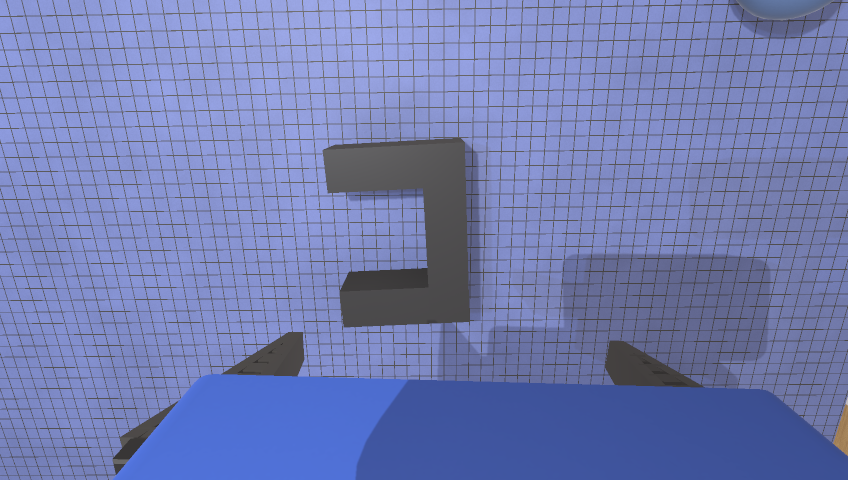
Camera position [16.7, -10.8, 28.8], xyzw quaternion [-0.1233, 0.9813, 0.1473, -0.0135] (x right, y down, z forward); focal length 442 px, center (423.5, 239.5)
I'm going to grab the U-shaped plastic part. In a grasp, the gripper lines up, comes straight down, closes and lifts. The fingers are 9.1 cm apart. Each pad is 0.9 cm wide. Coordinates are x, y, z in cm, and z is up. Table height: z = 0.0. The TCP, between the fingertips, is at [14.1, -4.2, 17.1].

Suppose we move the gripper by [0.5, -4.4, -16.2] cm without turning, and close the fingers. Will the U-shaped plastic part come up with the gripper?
No

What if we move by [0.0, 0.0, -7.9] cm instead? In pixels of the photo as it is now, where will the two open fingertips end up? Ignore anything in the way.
[349, 258] and [542, 263]

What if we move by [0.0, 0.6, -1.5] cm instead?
[312, 338] and [583, 346]
